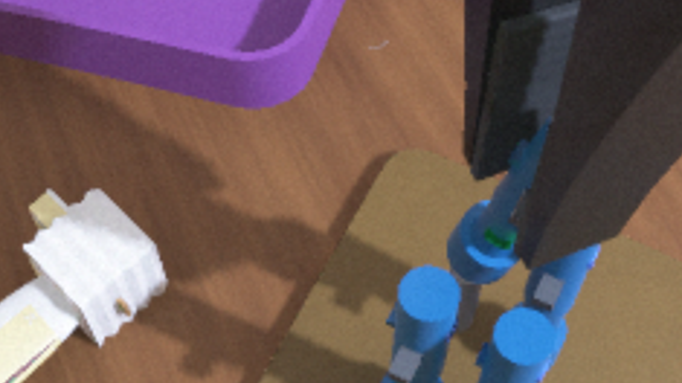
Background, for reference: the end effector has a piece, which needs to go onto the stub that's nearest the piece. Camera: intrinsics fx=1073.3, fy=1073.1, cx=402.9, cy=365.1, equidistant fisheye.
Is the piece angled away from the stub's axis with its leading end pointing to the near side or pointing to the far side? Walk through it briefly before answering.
Leading end at (479, 252)
20 mm back along its center line: (510, 215)
If it were straight, that would be at (492, 195)
The difference has a component of 13.9 px to the near side
At about 5.01 px/mm, that's 13.9 / 5.01 = 2.8 mm
Its rear end leans asin(2.8 / 20) = 8° that way, so its leading end points to the far side
Final answer: far side

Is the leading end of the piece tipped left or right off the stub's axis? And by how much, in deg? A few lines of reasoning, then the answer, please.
Leading end at (479, 252)
20 mm back along its center line: (510, 215)
If it were straight, that would be at (492, 195)
The difference has a component of 21.5 px right
At about 5.95 px/mm, that's 21.5 / 5.95 = 3.6 mm
Its rear end leans asin(3.6 / 20) = 10° that way, so its leading end points left
Final answer: left, 10°

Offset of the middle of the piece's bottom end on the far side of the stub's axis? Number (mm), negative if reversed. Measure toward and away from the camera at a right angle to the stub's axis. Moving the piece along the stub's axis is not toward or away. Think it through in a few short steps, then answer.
Leading end at (479, 252), stub at (468, 268)
Gap along the axis ≈ 8.4 mm
Pushed straight on, it lands at (473, 273)
Its miss has a component of 3.3 px to the near side
Scale that way ≈ 4.57 px/mm
Offset = 3.3 / 4.57 = 0.7 mm
Final answer: -0.7

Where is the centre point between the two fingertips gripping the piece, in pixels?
(537, 199)

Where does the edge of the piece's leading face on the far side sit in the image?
(487, 222)

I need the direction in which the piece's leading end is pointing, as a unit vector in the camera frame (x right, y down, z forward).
[-0.20, 0.21, 0.96]
